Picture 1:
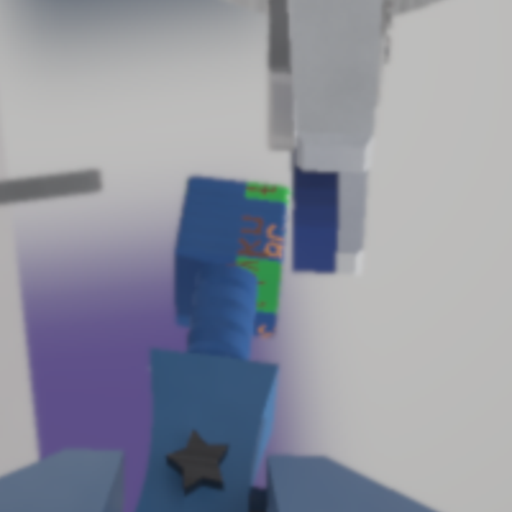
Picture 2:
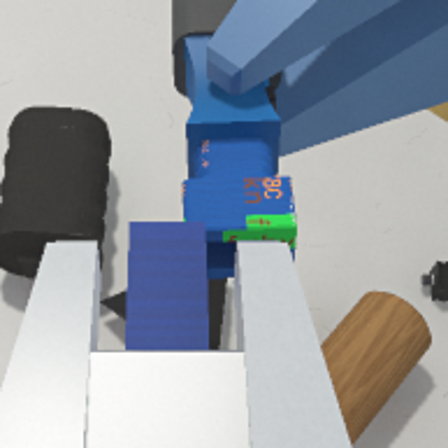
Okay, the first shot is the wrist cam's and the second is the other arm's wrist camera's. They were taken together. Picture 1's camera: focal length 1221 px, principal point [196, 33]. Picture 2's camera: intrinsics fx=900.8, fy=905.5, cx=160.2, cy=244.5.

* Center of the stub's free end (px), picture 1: [314, 250]
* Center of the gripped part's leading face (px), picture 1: [236, 219]
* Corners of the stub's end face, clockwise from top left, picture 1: [291, 226], [338, 228], [335, 274], [291, 272]
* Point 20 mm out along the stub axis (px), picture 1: [311, 408]
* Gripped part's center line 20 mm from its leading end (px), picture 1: [213, 384]
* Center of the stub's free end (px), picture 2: [167, 233]
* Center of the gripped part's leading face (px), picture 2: [239, 254]
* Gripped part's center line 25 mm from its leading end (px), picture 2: [231, 132]
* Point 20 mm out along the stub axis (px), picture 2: [167, 123]
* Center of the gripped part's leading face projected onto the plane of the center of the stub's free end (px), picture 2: [240, 272]
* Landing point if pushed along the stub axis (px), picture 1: [238, 197]

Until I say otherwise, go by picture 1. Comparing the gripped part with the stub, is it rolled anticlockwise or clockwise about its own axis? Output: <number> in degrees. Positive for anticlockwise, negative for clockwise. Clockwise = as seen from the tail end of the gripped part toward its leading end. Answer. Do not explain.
-3

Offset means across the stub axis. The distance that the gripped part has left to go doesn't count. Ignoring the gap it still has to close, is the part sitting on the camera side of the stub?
Yes

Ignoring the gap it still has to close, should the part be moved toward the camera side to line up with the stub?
No

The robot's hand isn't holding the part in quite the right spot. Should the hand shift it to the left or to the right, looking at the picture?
It should shift it to the right.
